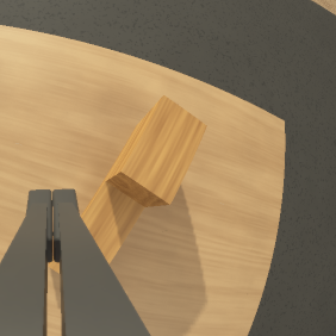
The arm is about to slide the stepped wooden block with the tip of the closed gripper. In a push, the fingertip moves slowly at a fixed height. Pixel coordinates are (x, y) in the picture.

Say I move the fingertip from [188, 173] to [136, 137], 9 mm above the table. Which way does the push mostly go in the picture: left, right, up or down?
left

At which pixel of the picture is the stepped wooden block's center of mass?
[136, 179]

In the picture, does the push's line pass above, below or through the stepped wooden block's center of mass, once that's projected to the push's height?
Above it

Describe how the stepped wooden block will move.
It slides, and turns counterclockwise by about 30° (seen from above).
